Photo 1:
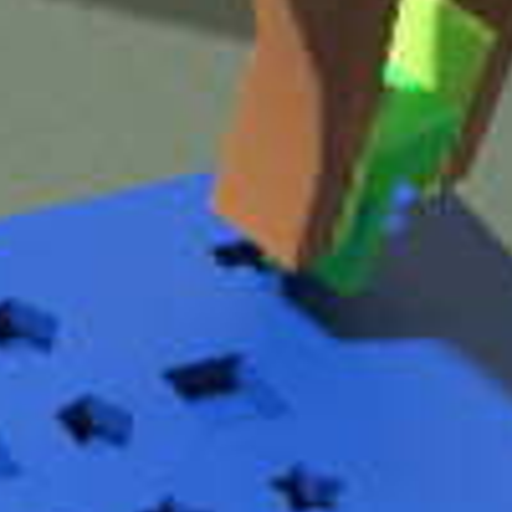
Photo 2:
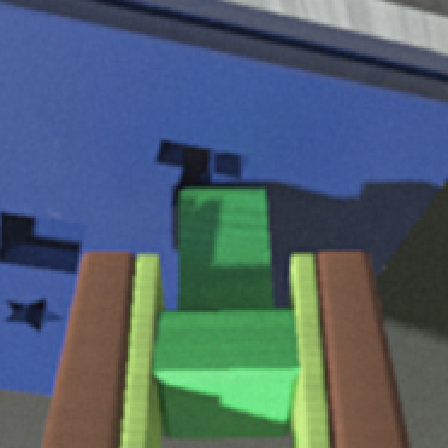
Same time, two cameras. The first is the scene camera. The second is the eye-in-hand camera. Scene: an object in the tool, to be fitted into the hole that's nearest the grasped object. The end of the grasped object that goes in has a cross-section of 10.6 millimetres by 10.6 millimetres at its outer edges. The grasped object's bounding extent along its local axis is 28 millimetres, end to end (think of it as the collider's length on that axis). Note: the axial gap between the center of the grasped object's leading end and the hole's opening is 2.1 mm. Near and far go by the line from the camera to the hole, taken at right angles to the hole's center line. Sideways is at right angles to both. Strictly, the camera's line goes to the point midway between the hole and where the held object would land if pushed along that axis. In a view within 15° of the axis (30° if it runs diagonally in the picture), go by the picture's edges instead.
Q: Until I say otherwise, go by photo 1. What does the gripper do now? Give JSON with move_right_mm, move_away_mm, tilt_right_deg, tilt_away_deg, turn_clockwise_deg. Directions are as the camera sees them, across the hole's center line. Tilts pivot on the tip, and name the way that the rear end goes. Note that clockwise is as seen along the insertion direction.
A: {"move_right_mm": -6.1, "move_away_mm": -0.3, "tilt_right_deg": 0, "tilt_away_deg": 0, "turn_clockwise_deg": 16}
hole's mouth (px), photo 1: (270, 268)
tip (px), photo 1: (323, 268)
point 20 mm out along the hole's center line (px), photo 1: (305, 145)
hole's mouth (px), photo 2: (195, 179)
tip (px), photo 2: (222, 218)
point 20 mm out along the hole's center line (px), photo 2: (193, 309)
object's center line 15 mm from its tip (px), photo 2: (224, 313)
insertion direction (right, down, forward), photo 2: [-0.02, -0.78, 0.62]
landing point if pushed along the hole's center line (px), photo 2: (222, 206)
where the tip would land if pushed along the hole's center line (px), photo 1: (319, 281)
